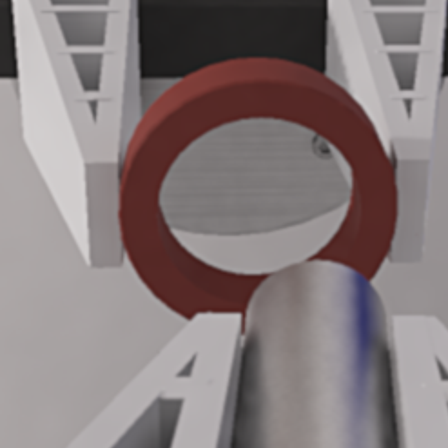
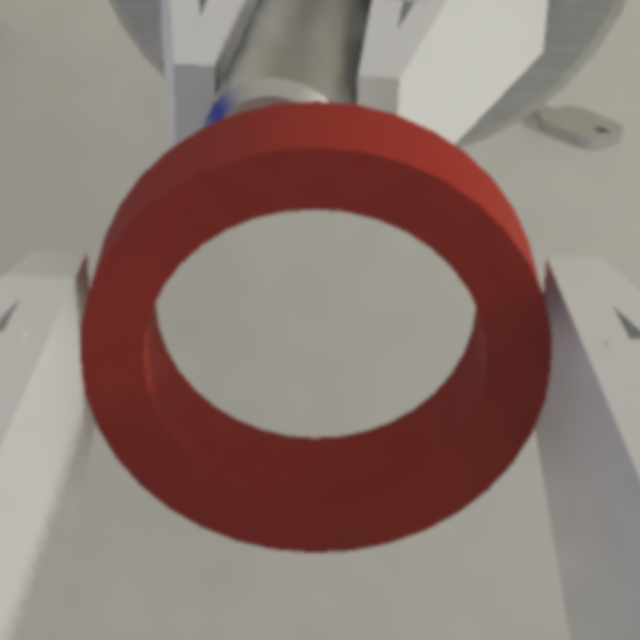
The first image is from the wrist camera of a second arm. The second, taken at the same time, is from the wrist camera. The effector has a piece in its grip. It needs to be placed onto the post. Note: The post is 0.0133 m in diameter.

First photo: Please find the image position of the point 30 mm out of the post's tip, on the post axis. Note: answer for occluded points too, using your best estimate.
[317, 198]

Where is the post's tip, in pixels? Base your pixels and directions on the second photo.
[273, 153]

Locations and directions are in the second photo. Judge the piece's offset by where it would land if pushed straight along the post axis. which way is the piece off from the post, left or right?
right

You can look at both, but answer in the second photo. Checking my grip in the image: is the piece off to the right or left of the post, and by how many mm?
Right, 6 mm

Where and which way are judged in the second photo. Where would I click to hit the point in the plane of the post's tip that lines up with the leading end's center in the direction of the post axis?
[347, 159]

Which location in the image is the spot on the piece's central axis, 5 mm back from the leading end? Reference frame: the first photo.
[257, 197]

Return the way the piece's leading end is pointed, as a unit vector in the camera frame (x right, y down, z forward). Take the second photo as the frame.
[0.02, -0.42, 0.91]

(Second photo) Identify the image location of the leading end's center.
[315, 303]

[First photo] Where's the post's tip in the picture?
[316, 318]

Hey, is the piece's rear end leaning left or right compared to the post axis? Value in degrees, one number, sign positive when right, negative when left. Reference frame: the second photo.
6

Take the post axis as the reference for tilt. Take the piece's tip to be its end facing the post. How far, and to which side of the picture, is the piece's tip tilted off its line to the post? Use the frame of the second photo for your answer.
6° to the left

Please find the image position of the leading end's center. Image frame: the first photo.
[259, 215]

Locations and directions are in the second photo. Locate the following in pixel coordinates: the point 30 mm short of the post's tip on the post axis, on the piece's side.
[214, 331]

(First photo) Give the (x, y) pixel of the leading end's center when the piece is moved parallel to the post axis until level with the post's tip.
[247, 317]

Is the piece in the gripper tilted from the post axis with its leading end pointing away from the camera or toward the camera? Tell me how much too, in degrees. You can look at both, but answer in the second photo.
away, 2°

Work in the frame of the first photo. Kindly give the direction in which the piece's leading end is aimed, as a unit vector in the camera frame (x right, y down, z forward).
[0.08, 0.44, -0.89]

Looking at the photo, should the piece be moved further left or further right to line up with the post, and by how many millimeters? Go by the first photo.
Further right, 7 mm
